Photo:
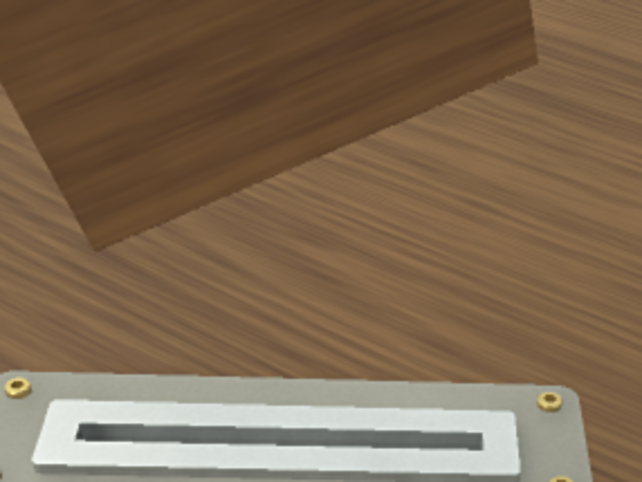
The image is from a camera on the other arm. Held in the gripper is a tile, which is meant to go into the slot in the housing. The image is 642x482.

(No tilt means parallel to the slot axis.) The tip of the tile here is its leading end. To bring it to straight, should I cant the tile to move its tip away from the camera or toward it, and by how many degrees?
Tip toward the camera, 6.9°
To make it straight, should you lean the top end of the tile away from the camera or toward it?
away
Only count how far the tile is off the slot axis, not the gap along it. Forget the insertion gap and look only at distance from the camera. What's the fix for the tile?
Move it toward the camera.
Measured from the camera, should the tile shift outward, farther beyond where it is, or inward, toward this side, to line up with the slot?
Inward
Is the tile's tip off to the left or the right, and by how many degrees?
The right, 14.5°
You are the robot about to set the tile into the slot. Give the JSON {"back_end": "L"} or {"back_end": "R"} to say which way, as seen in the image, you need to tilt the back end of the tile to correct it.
{"back_end": "R"}
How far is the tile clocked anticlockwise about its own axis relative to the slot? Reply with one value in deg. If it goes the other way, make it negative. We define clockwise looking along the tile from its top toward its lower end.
21.2
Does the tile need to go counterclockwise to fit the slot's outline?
No
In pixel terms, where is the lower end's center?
[317, 151]
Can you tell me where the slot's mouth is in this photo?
[282, 436]
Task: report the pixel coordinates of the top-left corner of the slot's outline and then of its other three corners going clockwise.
[79, 422], [482, 432], [484, 450], [74, 440]
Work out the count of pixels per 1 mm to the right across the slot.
6.0
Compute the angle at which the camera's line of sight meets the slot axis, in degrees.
48.9°
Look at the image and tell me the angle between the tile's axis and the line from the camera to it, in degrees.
56.3°
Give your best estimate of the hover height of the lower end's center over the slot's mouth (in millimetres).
50.4 mm
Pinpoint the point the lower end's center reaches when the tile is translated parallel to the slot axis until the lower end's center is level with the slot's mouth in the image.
[324, 428]
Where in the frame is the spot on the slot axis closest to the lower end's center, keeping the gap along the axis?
[264, 157]
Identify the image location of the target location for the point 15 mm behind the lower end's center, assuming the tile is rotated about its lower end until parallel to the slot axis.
[314, 41]
